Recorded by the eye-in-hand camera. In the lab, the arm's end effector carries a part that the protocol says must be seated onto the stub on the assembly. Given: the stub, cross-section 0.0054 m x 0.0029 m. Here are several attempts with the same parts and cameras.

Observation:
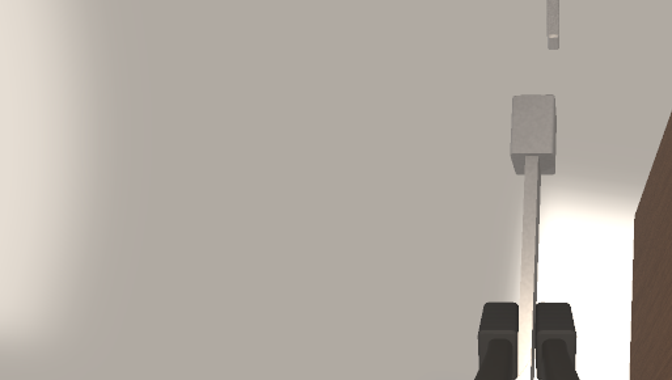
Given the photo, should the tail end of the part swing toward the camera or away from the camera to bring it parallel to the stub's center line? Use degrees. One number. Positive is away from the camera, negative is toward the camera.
0
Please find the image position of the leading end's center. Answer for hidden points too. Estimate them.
[535, 108]
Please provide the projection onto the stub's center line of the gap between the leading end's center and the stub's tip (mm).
17.4 mm

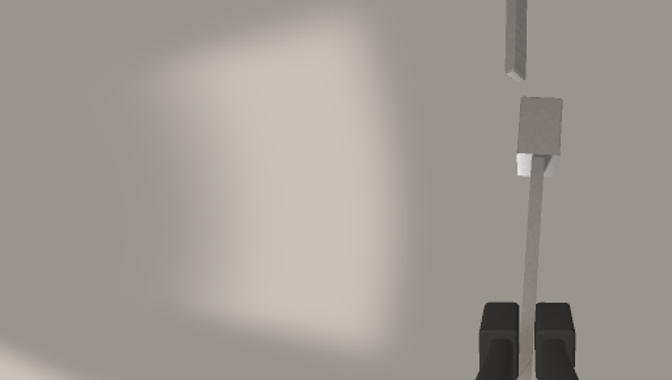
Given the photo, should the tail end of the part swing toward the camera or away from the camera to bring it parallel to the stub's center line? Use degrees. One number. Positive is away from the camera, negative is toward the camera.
1
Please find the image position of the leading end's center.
[541, 111]
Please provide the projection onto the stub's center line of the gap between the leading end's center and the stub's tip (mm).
9.9 mm

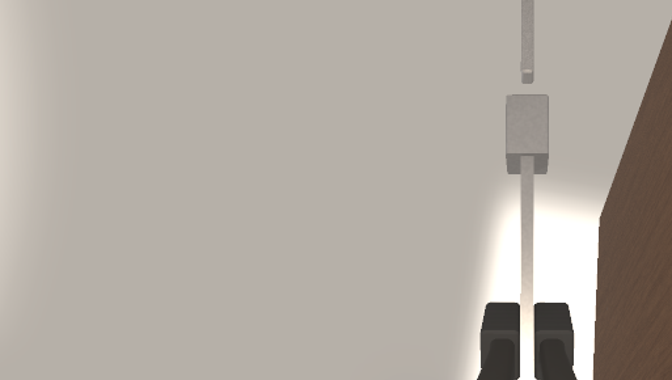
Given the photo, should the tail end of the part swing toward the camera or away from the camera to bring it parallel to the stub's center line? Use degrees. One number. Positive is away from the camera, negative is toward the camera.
0
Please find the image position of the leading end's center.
[527, 107]
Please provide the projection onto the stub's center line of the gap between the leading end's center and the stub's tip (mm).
7.3 mm

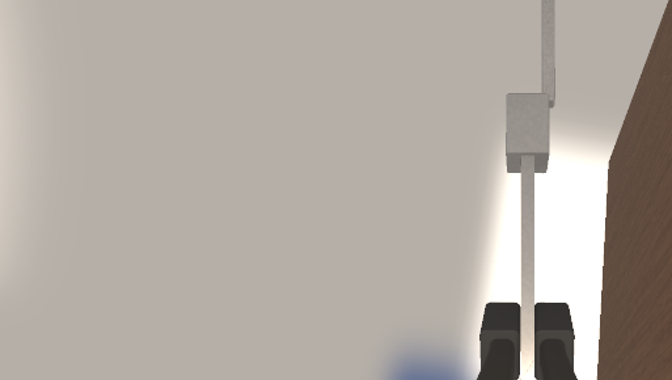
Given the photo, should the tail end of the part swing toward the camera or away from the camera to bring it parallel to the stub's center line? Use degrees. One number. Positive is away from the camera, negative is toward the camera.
5
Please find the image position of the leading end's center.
[527, 106]
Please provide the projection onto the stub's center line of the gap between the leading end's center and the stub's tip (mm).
0.7 mm

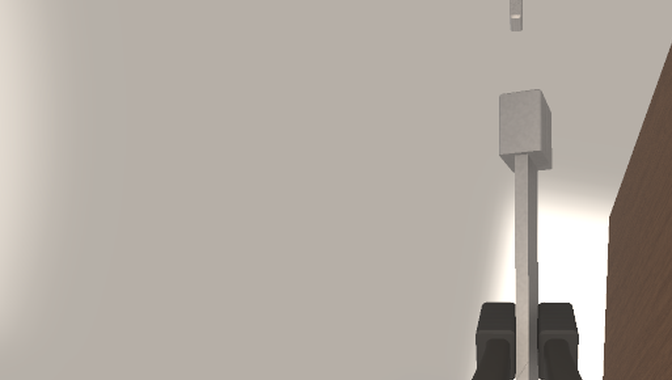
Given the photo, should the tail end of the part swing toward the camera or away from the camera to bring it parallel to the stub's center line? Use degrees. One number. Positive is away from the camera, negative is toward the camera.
-3
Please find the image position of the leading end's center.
[526, 103]
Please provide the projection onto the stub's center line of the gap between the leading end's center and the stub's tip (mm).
19.2 mm

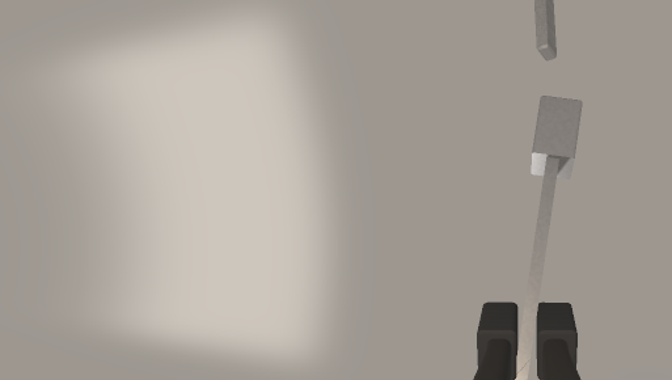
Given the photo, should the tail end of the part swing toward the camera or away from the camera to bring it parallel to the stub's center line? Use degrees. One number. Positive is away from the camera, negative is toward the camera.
1
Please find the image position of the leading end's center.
[560, 111]
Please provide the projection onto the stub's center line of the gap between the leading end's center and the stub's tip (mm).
10.9 mm

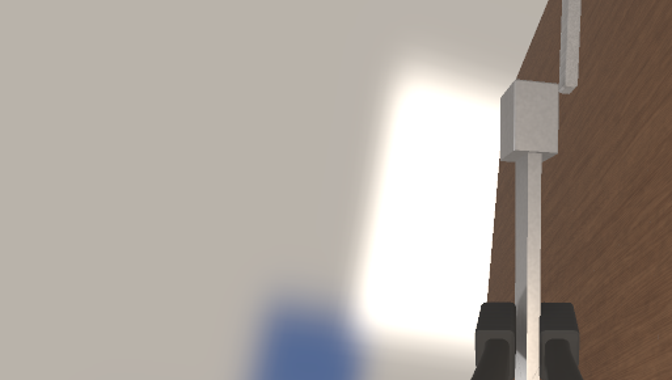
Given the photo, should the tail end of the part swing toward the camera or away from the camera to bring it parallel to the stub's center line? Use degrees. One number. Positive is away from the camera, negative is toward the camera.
-1
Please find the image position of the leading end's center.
[528, 90]
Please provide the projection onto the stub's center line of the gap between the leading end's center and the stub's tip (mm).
1.7 mm

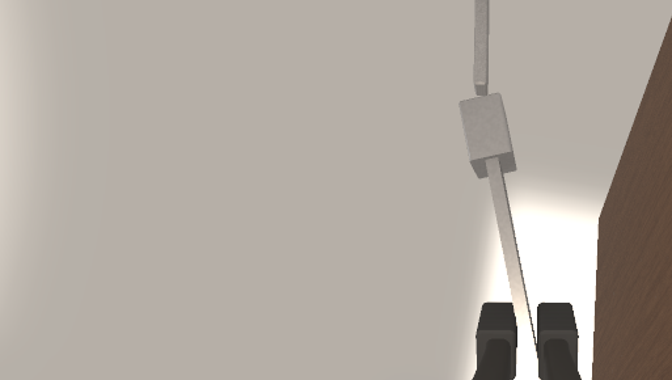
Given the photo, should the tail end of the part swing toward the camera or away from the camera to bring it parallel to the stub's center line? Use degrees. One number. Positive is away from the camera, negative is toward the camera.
-1
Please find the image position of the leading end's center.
[483, 109]
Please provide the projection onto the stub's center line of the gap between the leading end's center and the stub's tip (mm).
3.7 mm
